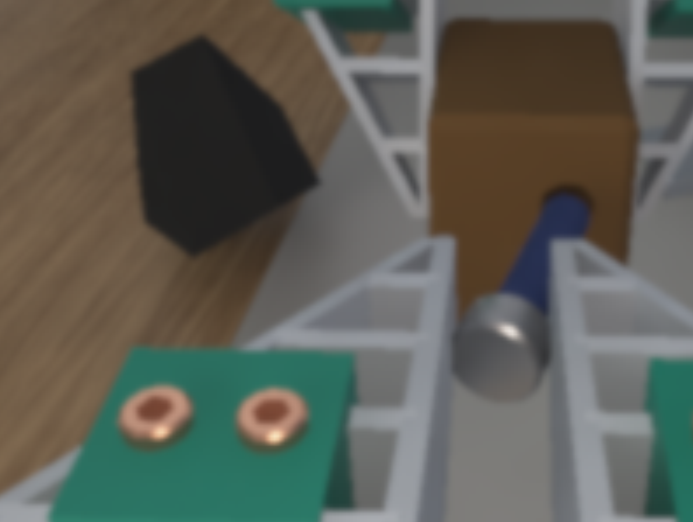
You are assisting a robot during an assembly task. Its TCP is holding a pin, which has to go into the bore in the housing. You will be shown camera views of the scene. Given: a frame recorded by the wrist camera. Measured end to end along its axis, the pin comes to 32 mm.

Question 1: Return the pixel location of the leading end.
(566, 216)

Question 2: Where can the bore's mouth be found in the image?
(567, 208)

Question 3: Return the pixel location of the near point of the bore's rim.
(566, 186)

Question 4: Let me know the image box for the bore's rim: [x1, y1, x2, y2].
[542, 186, 593, 229]

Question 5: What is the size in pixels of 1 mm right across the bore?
7.2

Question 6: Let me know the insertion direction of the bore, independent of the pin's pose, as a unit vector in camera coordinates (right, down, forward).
[0.02, -0.49, 0.87]

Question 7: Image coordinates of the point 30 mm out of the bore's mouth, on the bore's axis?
(579, 352)

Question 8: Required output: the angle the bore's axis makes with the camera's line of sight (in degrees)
33°

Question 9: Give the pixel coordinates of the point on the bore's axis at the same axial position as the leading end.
(570, 237)

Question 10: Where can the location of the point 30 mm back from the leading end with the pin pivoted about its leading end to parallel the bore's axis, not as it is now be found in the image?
(579, 373)

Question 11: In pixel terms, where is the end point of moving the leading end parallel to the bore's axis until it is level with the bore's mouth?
(564, 187)

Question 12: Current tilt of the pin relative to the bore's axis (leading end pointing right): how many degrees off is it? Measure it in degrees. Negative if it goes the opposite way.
16

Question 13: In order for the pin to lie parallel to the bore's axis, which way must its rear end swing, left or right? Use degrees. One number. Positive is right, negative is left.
16

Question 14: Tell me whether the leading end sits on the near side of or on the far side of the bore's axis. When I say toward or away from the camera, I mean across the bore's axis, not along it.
near side

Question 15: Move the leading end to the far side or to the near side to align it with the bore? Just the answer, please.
far side

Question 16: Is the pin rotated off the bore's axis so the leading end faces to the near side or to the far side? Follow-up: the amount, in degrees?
far side, 4°

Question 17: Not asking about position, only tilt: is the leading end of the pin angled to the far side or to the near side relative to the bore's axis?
far side
